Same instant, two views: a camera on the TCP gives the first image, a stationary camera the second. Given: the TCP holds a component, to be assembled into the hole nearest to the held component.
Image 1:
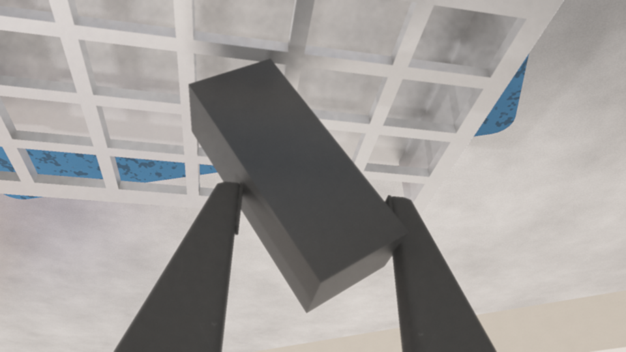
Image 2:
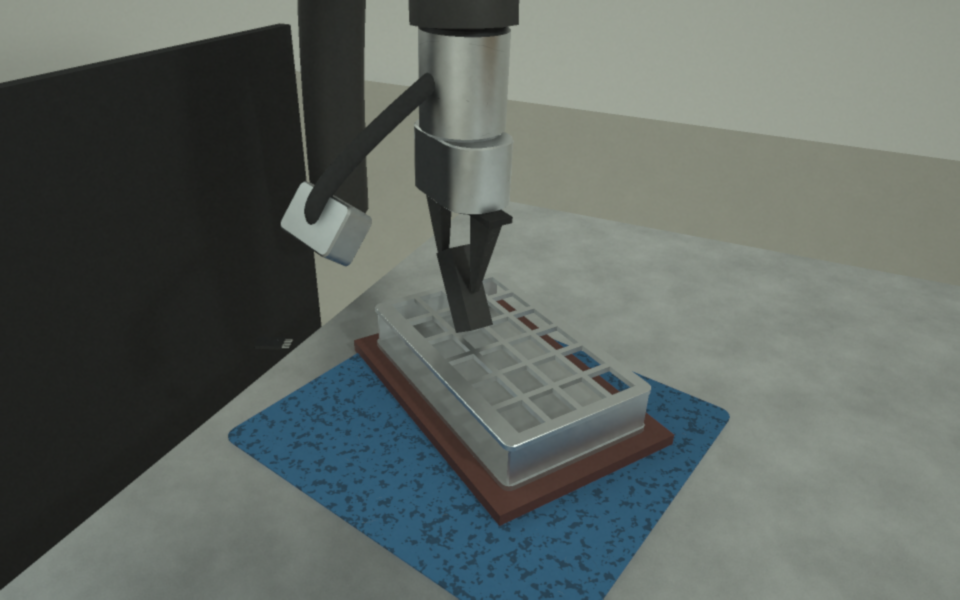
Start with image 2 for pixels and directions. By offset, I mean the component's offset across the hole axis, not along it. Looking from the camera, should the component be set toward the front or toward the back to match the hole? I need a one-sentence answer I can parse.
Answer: It should be set toward the back.
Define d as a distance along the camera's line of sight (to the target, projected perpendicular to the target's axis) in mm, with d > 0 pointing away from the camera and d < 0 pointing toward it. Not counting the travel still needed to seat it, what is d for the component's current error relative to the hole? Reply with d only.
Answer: -4.9
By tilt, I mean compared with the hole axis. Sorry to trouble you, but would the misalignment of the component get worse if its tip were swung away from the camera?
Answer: No
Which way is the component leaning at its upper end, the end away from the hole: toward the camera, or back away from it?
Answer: Back away from it
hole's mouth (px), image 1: (238, 86)
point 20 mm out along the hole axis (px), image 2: (478, 317)
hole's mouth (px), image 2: (478, 336)
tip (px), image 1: (230, 95)
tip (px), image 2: (474, 328)
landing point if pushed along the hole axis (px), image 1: (232, 73)
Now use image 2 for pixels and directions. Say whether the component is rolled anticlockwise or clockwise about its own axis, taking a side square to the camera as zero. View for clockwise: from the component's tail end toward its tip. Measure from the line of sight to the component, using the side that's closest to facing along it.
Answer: anticlockwise
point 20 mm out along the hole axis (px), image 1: (234, 128)
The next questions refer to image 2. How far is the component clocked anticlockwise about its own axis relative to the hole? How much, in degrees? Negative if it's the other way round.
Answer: 1
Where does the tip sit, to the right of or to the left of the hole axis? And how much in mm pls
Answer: 3.5 mm left
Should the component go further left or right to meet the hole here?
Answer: right
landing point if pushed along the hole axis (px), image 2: (474, 339)
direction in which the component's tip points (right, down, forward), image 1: [-0.54, -0.74, 0.40]
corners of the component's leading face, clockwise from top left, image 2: (455, 333), (477, 327), (493, 324), (471, 330)
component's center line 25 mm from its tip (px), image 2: (467, 300)
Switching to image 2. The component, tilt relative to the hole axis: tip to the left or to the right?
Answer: right
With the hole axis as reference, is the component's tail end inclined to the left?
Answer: yes
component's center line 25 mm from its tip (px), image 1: (268, 149)
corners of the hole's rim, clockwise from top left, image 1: (193, 53), (286, 64), (278, 114), (195, 105)
